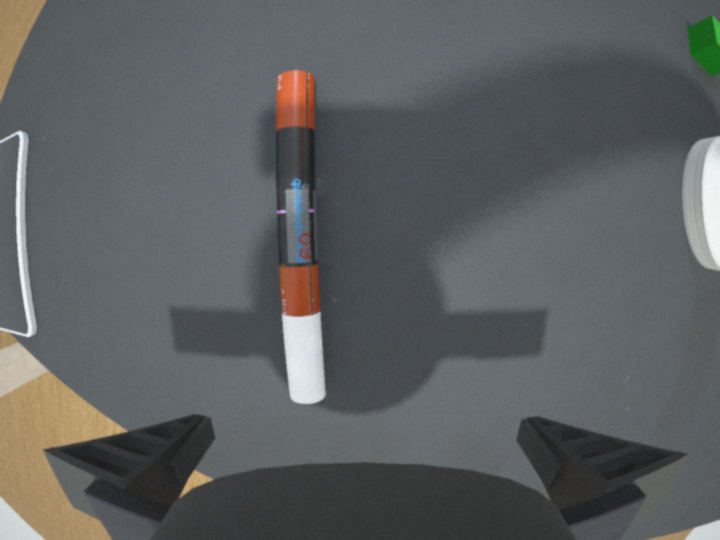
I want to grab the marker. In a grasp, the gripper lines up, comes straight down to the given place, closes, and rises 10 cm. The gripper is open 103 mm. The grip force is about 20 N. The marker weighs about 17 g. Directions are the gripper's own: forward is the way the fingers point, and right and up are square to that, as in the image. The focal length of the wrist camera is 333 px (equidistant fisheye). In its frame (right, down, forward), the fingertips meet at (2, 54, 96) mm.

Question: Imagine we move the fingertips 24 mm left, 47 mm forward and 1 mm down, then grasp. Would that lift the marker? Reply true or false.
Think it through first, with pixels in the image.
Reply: Open fingertips: (209, 369) and (427, 377)
Their height above the table: 7 mm
Way in: clear.
The fingers overlap it by 9 mm from their tips.
Width at the pads: 16 mm
Once gripped, the pads press on it head-on.
Weight: about 17 g
Center of mass: (297, 241), 60 mm horizontally from the middle of where it's gripped
The pads can hold that.
Answer: true

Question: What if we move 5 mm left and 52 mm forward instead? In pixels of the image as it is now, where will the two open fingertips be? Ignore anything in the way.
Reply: (247, 365) and (464, 368)

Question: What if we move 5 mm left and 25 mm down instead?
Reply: (216, 477) and (492, 483)

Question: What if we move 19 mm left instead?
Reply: (168, 419) and (466, 435)

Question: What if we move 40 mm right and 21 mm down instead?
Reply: (331, 484) and (590, 455)

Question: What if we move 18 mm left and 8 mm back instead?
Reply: (158, 431) and (474, 450)

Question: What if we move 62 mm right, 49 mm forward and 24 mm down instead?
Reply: (388, 418) and (574, 400)
